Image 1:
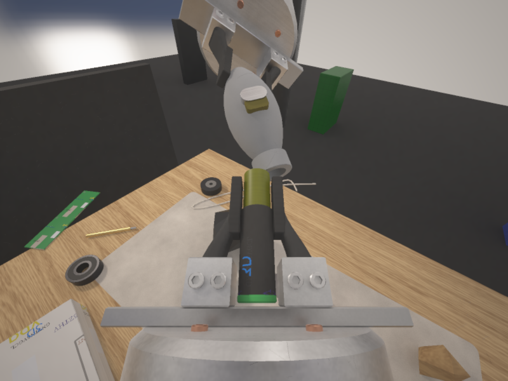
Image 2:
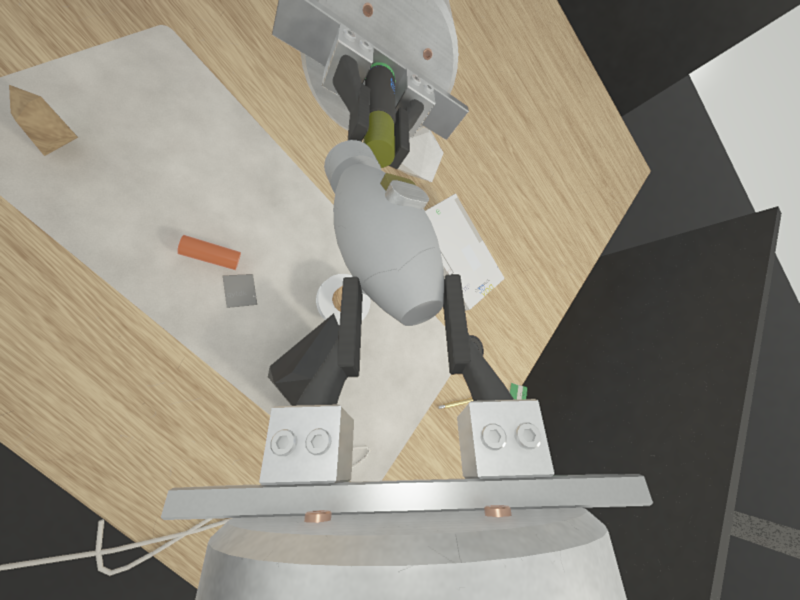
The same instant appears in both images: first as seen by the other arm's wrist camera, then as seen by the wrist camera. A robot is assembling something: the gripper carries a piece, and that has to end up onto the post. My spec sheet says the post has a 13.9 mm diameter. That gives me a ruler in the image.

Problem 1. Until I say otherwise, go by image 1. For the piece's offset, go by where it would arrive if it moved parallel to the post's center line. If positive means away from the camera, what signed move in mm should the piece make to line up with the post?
-7.3 mm

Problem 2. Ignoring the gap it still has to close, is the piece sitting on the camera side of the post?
No

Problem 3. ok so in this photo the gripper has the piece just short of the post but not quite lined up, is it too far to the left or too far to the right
too far to the right

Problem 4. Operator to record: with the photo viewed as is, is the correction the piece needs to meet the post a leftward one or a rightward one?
Leftward

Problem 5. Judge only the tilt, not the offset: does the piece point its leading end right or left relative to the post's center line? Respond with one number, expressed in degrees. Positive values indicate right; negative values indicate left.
17.0

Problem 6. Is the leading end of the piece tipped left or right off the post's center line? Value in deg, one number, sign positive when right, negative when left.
17.0

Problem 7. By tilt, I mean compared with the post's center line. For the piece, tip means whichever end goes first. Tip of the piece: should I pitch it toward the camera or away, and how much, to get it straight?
Toward, 12.2°

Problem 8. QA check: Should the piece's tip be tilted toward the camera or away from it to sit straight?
The tip should be tilted 12.2° toward the camera.
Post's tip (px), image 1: (256, 175)
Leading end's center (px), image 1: (274, 174)
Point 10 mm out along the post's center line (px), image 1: (256, 161)
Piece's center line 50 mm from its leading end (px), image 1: (249, 107)
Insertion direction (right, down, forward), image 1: [0.00, 0.88, -0.48]
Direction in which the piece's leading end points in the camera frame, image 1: [0.30, 0.91, -0.29]
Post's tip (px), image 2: (378, 154)
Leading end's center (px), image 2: (349, 164)
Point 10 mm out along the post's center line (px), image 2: (378, 170)
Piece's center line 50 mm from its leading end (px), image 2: (391, 250)
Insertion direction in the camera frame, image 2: [-0.03, -0.88, 0.47]
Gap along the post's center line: 5.7 mm
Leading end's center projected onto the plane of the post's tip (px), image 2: (350, 155)
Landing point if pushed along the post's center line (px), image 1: (275, 182)

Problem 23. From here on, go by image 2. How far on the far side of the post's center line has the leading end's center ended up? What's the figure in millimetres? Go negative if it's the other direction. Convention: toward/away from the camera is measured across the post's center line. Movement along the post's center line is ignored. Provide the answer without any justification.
2.2

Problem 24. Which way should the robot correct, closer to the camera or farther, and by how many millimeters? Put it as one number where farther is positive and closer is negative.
-2.2 mm
